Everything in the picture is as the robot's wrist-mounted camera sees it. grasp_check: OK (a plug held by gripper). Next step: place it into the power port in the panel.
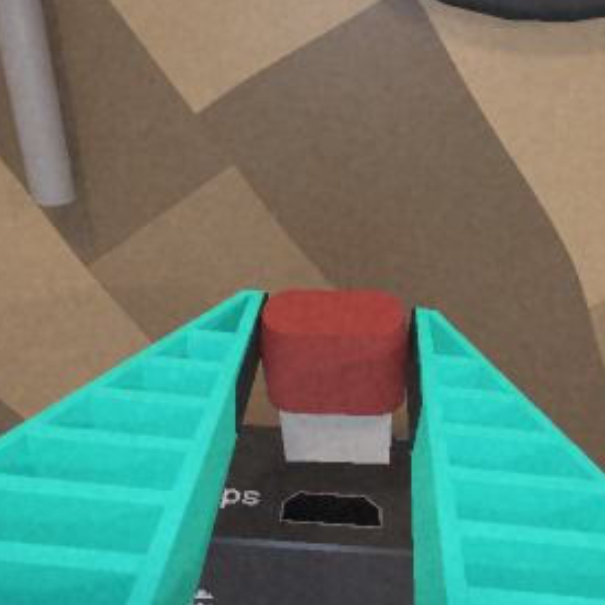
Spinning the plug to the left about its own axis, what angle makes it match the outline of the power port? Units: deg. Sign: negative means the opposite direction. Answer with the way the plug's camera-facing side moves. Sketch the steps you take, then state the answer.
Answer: Across its tip, its midline runs from (288, 444) to (389, 448)
Matched to the power port, that would run from (288, 446) to (389, 446)
So it's rolled about 2° to the left
Answer: -2

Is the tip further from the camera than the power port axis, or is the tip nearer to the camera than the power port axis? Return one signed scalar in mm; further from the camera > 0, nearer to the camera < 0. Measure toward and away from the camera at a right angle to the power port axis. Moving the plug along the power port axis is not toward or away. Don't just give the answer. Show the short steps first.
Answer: Tip at (338, 446), power port at (331, 509)
Gap along the axis ≈ 18.1 mm
Pushed straight in, it lands at (331, 509)
Its miss has a component of 0.5 px nearer to the camera
Scale that way ≈ 3.32 px/mm
Offset = 0.5 / 3.32 = 0.2 mm
Answer: -0.2

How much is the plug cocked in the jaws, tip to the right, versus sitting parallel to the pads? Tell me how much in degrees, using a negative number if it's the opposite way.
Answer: 6

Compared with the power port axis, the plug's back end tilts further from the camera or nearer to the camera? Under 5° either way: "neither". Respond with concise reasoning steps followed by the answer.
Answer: If it were straight, the plug would be seen about 50° from end-on
It's seen about 37° from end-on
Its back end leans 50 - 37 = 13° nearer to the camera, so its tip points further from the camera
Answer: Nearer

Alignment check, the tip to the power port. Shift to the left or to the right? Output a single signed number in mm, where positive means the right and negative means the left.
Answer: 0.0

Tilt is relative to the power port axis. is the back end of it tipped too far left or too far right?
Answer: left

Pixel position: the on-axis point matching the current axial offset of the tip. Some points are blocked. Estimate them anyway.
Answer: (338, 445)
